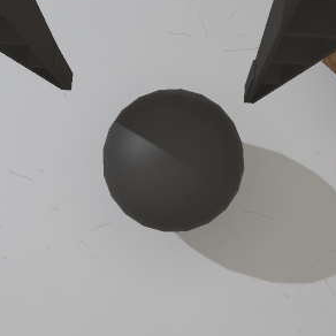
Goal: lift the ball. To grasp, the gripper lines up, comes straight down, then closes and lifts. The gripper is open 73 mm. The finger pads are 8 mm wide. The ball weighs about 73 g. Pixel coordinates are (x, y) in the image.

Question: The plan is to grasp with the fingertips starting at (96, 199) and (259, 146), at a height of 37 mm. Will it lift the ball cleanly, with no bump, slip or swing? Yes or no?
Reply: Yes
